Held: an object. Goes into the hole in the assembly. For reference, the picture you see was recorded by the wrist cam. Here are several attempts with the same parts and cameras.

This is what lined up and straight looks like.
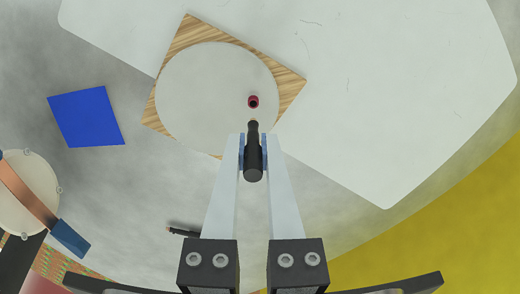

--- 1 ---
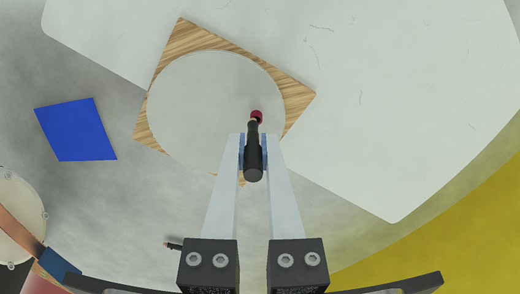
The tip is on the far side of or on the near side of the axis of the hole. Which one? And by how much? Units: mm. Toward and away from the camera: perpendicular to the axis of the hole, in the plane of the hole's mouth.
0 mm
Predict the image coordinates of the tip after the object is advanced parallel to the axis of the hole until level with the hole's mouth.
[252, 120]

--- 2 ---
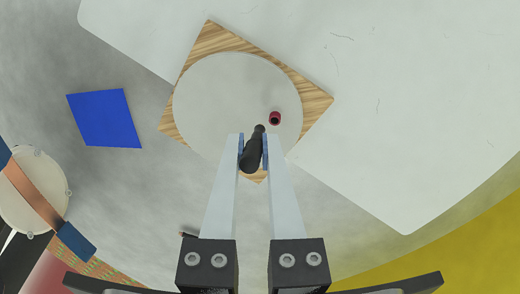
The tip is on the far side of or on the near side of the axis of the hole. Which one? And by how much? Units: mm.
Far side, 1 mm
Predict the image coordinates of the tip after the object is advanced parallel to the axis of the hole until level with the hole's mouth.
[262, 120]
